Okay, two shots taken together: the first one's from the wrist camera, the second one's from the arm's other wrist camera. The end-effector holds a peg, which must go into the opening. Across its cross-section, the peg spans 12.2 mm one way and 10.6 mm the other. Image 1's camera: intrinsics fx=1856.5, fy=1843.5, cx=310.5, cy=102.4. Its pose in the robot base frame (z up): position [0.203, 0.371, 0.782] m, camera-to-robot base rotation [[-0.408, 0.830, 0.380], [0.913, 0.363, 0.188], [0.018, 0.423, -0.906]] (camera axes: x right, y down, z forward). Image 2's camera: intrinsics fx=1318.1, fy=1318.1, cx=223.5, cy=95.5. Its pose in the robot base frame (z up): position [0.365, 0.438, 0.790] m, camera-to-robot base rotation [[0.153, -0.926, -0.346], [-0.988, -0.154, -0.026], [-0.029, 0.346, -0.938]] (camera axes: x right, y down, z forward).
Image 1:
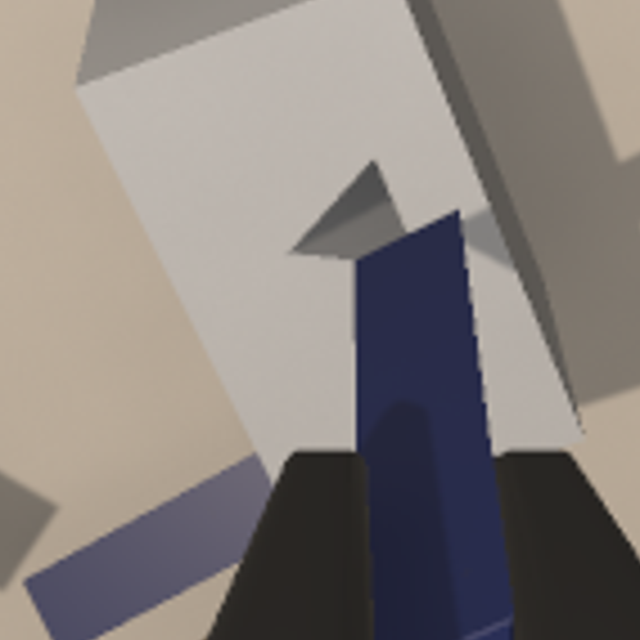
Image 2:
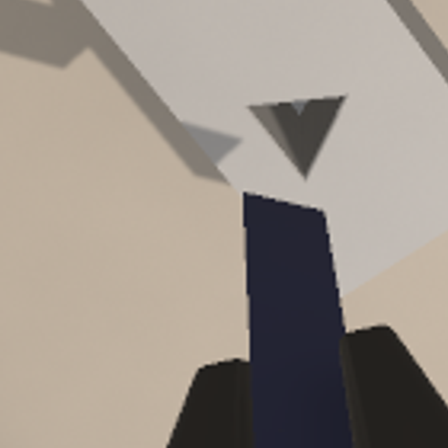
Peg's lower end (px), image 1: (422, 260)
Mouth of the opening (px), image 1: (362, 229)
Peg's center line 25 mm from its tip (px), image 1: (434, 392)
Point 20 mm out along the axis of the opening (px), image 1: (370, 323)
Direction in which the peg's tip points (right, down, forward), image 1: [0.01, -0.40, 0.92]
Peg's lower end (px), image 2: (276, 221)
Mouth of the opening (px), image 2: (299, 128)
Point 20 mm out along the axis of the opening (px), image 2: (302, 180)
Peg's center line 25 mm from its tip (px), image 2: (285, 310)
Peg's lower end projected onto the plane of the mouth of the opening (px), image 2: (275, 171)
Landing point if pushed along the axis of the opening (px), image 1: (411, 179)
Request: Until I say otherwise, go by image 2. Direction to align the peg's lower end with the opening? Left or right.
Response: Right
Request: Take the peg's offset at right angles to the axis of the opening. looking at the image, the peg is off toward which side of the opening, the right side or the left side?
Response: the left side
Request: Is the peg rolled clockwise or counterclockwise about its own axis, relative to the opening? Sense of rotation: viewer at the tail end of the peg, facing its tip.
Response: Clockwise
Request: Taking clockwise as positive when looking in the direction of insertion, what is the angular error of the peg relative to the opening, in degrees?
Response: 21.7°
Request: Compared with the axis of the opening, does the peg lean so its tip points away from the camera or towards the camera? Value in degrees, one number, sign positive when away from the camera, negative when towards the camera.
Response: -1.0
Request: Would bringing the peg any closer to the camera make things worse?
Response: No
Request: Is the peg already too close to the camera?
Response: No
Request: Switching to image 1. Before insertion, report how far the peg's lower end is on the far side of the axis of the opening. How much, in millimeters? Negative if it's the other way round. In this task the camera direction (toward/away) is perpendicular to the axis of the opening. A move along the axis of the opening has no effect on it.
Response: -5.5
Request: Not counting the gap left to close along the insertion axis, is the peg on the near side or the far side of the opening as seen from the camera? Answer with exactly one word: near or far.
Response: near
